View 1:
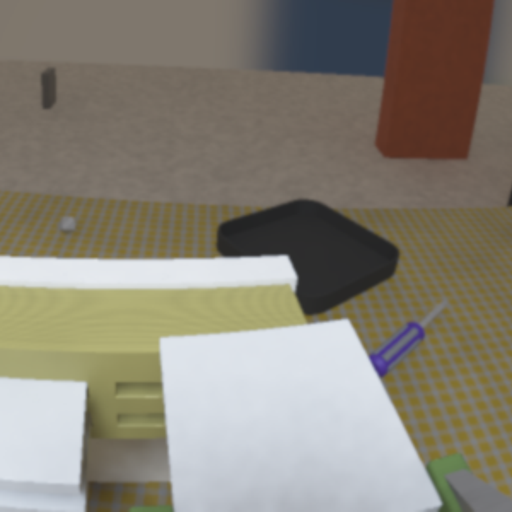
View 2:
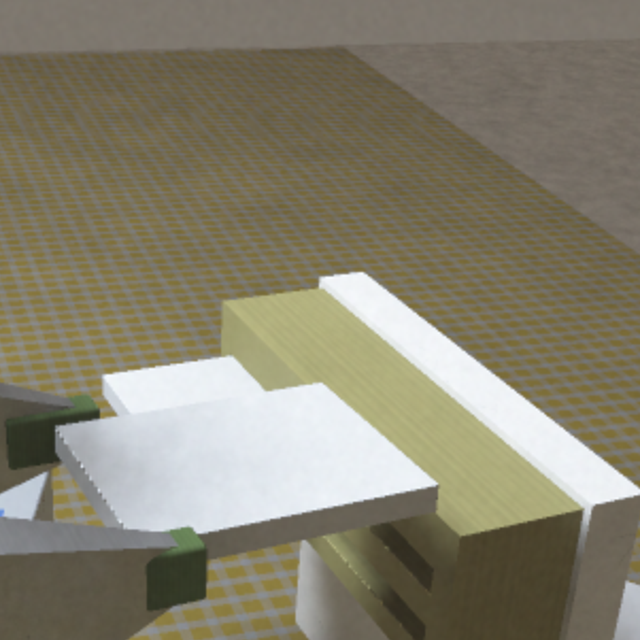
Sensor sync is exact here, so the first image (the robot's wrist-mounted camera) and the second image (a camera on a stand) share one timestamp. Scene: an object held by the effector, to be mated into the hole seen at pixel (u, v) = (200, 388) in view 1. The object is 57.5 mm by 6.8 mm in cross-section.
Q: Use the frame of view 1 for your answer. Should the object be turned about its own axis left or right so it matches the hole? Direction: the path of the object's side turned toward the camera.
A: Right
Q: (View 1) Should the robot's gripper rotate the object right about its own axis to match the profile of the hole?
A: Yes
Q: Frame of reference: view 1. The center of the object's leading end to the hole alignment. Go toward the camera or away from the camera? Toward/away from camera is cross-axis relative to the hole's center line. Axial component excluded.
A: Away
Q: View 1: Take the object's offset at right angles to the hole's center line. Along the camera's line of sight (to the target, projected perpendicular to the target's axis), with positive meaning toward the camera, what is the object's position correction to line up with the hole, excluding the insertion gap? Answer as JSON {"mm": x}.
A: {"mm": -29.2}
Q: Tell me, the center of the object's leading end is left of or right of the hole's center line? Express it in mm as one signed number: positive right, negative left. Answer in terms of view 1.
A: 21.0
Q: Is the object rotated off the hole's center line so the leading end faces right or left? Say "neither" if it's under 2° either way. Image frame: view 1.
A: neither
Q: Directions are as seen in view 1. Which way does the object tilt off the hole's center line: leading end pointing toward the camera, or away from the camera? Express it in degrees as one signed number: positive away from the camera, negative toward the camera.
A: 0
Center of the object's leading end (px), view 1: [256, 338]
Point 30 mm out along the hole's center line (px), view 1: [210, 455]
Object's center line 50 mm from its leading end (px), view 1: [295, 472]
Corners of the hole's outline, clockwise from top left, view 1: [115, 383], [282, 375], [280, 389], [116, 397]
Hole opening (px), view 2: [374, 521]
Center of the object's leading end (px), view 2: [375, 442]
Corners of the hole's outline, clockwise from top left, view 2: [326, 456], [432, 569], [429, 594], [324, 479]
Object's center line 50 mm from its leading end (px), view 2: [178, 479]
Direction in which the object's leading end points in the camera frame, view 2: [0.91, -0.16, 0.39]
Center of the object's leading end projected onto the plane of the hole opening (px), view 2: [414, 435]
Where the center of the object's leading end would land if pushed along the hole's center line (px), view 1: [249, 316]
